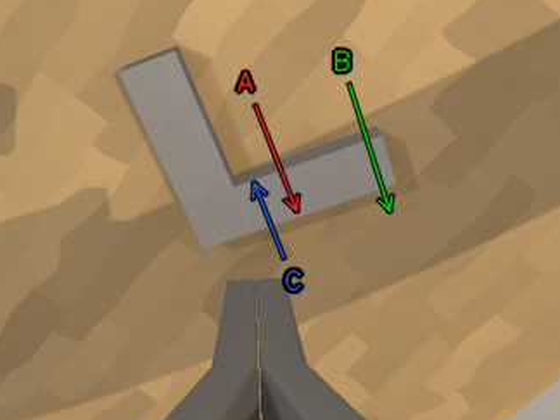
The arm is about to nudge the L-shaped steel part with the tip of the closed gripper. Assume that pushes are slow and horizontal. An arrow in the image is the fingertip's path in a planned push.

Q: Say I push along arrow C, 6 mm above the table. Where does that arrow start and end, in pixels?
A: From [284, 258] to [254, 183]

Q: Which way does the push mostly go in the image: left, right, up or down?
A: up

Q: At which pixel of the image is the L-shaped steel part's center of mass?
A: [245, 164]

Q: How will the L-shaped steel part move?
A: It slides along with almost no turn.
